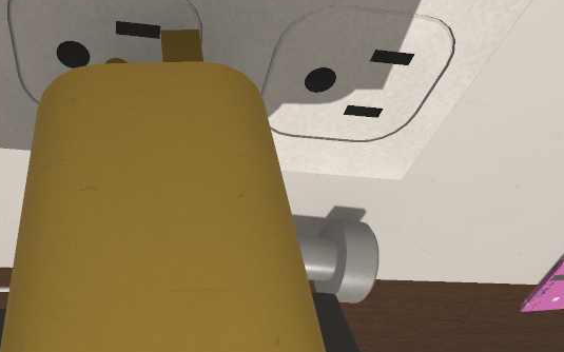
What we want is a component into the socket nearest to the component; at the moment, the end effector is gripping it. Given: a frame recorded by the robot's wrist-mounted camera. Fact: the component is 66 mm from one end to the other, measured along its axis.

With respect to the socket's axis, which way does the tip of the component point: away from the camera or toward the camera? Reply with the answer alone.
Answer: away

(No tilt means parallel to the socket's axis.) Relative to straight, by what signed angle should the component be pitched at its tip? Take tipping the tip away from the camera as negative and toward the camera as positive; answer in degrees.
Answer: +7°

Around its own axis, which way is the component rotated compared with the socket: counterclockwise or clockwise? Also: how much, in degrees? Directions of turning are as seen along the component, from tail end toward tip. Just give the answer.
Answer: counterclockwise, 6°

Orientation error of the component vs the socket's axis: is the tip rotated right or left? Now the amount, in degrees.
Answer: left, 3°

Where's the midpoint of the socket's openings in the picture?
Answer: [107, 58]

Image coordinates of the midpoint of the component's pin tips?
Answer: [150, 67]

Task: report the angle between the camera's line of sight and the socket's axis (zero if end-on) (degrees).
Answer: 39°

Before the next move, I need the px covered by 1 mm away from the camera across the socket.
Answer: 4.7

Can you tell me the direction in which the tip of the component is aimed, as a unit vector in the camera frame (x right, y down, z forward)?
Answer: [-0.08, -0.80, 0.59]

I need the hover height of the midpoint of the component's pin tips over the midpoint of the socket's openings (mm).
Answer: 1 mm

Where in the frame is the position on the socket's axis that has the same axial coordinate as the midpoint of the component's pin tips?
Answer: [106, 64]

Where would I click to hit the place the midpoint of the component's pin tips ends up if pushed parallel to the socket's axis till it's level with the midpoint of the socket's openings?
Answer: [150, 62]

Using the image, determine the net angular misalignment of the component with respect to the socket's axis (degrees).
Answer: 7°
